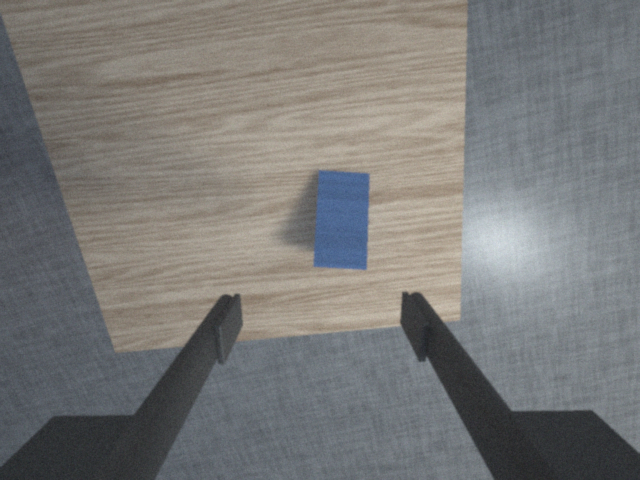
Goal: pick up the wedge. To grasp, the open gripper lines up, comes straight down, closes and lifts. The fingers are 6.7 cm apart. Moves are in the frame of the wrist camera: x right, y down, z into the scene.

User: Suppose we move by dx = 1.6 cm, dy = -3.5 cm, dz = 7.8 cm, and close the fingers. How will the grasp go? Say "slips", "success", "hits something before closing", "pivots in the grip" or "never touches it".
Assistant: success

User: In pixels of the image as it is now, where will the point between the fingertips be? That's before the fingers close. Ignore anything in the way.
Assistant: [343, 231]
